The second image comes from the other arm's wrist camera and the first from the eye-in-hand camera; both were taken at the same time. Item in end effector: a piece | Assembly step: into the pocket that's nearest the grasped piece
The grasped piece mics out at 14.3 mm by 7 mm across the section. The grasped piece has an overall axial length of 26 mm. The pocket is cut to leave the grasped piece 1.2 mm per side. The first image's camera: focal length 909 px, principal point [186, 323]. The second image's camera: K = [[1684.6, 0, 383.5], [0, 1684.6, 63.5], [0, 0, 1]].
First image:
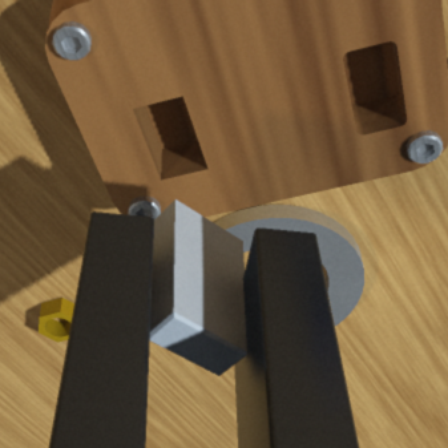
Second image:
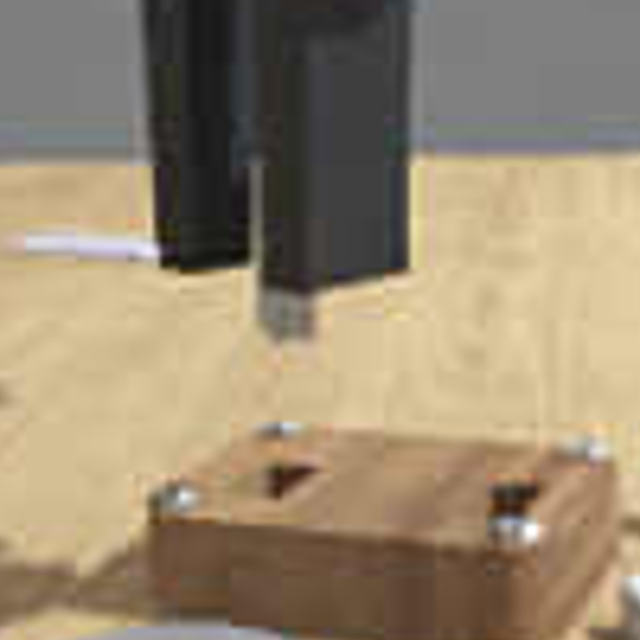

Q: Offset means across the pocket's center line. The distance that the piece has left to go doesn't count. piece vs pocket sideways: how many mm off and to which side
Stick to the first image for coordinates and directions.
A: 4.4 mm, right

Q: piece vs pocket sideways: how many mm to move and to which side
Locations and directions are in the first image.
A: 4.4 mm, left

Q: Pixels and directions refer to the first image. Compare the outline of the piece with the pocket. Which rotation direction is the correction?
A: Clockwise

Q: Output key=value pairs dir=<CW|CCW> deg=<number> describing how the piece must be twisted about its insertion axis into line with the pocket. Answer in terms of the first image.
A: dir=CW deg=35

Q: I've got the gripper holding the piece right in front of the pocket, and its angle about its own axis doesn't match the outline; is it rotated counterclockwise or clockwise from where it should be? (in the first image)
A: It's rotated 35° counterclockwise from where it should be.

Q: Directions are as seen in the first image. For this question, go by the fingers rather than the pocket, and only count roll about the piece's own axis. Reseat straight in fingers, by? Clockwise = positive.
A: -31°

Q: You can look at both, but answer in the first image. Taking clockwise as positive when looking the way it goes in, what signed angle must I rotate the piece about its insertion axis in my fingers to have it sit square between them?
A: -31°

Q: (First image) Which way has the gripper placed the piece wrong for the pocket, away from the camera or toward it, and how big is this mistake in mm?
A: Away from the camera, 0.9 mm.

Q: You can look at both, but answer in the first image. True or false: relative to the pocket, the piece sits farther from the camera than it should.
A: True

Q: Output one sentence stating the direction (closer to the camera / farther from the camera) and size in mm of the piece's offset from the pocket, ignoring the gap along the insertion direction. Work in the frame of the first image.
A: The piece is 0.9 mm farther from the camera.
